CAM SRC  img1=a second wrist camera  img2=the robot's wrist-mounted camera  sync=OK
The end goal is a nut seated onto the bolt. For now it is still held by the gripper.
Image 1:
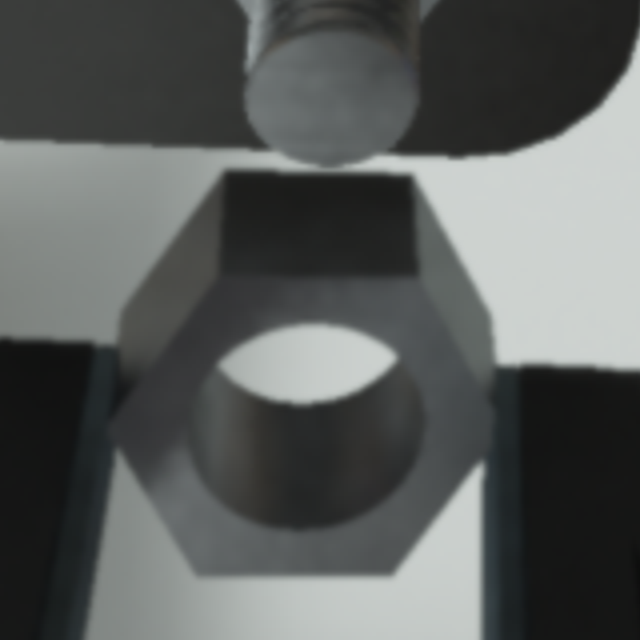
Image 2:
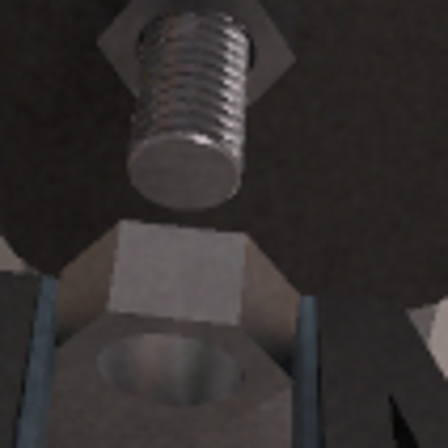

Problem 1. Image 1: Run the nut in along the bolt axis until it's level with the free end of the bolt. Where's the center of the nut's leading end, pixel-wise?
[319, 127]
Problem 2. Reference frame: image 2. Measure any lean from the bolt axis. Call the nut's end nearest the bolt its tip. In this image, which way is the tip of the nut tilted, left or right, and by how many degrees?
Right, 2 degrees
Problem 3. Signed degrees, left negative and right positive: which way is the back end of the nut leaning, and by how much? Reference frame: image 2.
-2°
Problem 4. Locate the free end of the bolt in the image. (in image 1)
[331, 100]
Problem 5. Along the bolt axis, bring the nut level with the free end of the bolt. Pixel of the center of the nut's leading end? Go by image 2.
[191, 160]
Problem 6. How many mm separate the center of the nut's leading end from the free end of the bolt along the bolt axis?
7.8 mm
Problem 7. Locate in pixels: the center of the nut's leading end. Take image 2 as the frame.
[181, 279]
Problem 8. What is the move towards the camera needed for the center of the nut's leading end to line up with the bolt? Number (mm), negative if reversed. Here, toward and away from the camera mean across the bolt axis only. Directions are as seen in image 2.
-1.1
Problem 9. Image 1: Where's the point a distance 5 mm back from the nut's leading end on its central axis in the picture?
[307, 427]
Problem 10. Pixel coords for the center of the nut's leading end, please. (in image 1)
[308, 306]
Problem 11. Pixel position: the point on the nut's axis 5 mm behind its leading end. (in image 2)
[170, 369]
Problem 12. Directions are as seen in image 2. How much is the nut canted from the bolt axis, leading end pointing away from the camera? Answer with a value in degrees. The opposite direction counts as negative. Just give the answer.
-6
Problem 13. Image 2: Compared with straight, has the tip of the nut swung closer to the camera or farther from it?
closer
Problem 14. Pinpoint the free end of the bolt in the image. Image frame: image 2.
[184, 175]
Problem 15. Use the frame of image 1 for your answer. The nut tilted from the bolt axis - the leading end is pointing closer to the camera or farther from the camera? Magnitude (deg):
6 deg farther
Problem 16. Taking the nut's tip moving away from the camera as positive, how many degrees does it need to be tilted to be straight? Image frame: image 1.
-6°
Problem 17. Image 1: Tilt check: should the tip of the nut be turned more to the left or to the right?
right
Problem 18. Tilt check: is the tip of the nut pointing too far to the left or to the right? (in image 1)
left
